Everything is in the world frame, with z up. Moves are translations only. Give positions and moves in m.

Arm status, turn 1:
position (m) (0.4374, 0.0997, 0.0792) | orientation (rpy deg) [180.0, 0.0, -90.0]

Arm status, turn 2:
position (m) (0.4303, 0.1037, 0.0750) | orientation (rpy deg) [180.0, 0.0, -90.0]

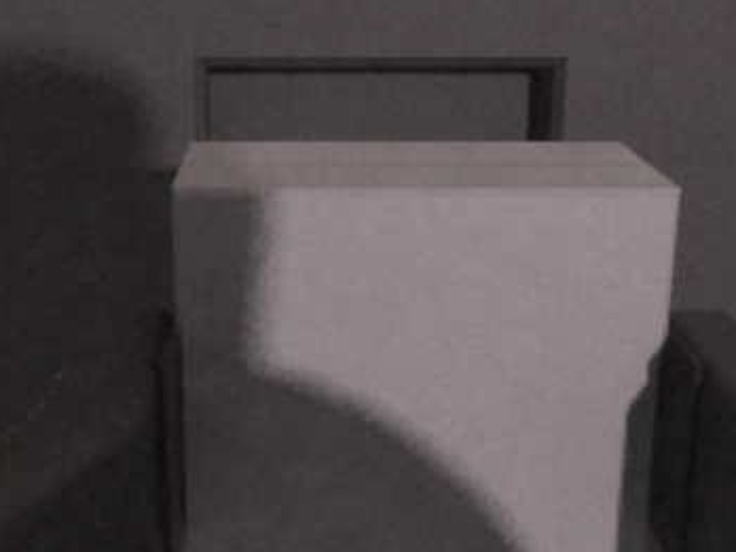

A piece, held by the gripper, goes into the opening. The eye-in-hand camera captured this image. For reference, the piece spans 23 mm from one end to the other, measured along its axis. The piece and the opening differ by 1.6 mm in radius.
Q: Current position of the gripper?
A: (0.4303, 0.1037, 0.0750)
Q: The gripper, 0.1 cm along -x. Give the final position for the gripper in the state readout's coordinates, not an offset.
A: (0.4293, 0.1037, 0.0750)
